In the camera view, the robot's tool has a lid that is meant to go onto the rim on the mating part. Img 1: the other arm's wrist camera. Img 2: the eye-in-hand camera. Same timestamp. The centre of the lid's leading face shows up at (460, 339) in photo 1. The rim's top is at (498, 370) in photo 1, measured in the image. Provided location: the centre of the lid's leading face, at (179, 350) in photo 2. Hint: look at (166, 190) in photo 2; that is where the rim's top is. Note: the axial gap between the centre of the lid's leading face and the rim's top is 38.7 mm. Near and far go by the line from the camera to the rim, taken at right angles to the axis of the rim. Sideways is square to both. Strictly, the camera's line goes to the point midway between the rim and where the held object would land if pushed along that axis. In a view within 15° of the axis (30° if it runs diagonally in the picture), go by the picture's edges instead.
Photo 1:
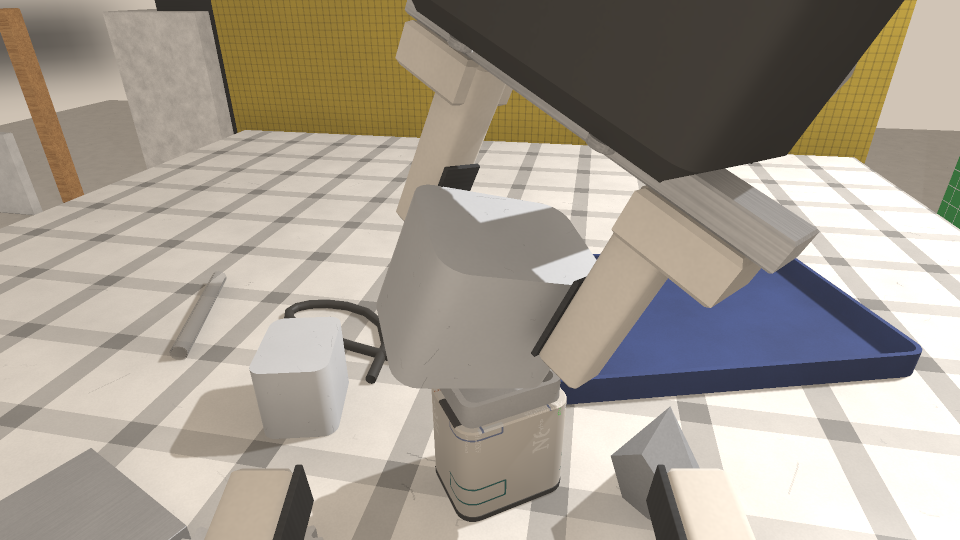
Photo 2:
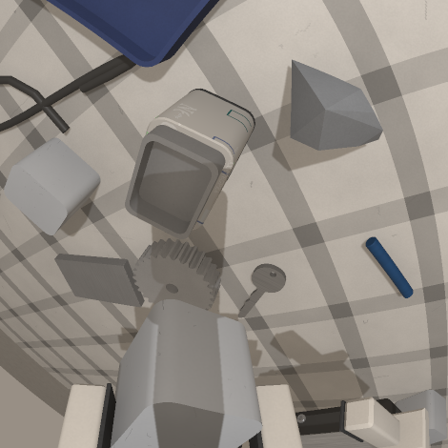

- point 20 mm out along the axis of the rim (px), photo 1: (499, 322)
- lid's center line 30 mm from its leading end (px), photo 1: (503, 249)
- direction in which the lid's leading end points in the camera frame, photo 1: [-0.35, 0.75, 0.56]
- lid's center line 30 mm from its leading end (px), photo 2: (179, 431)
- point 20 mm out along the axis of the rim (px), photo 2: (142, 223)
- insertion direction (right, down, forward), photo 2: [0.36, -0.66, 0.66]
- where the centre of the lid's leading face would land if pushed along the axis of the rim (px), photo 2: (213, 272)
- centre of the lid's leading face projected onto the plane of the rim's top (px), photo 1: (462, 451)

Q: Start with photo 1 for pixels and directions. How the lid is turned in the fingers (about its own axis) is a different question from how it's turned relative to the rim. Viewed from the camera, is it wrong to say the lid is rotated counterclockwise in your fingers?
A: Yes

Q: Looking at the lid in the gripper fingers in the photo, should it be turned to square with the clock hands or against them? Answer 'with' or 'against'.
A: against

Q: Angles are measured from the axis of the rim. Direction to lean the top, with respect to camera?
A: Away from the camera.

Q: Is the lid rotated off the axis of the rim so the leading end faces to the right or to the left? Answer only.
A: left

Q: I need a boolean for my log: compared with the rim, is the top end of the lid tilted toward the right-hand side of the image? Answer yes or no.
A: yes

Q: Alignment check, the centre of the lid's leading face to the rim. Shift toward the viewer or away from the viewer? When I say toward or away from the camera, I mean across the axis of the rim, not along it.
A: away

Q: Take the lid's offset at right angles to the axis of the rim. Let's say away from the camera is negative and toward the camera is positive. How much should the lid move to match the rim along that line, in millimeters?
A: -37.7 mm

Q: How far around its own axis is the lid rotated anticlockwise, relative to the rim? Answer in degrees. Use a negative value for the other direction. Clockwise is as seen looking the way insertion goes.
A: -6

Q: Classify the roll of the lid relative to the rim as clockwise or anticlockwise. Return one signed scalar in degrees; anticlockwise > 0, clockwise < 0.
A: -6

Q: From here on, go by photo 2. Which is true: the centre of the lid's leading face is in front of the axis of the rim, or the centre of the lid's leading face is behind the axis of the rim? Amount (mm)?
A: behind, 25.0 mm

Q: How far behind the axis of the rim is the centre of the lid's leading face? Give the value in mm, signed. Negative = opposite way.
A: 25.0

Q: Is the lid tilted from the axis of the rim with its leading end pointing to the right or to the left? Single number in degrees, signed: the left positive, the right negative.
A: 16

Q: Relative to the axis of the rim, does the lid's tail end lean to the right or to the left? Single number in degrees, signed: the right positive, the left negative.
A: 16
